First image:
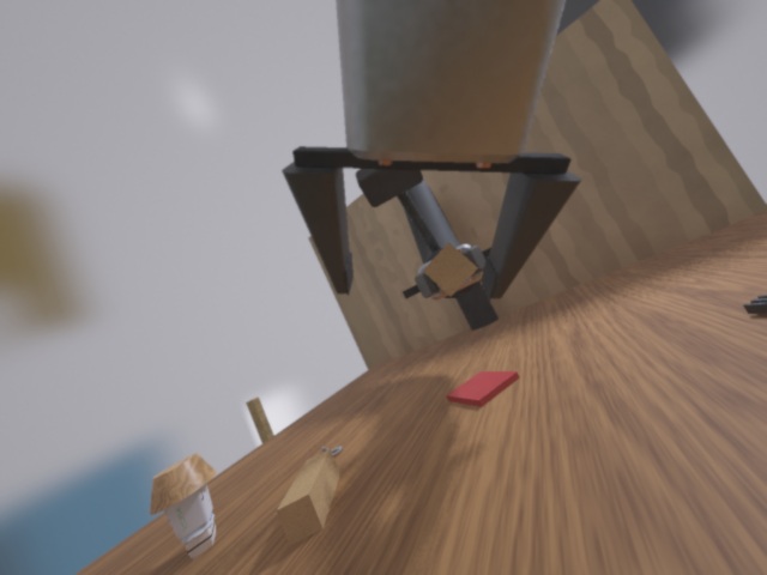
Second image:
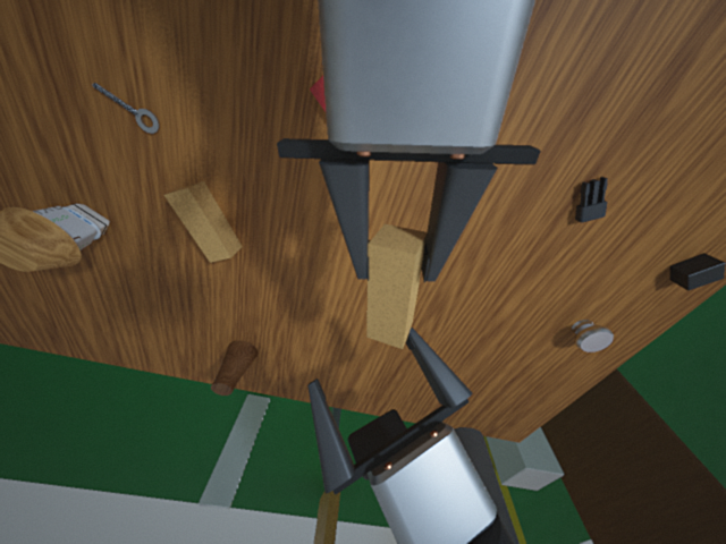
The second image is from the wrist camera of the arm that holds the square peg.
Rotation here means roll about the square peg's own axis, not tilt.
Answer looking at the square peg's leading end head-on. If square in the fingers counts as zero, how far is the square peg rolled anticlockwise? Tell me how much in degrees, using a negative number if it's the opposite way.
20

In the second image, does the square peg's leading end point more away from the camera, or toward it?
Away

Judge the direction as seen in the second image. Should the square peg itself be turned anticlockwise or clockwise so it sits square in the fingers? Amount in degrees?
Anticlockwise, 20°
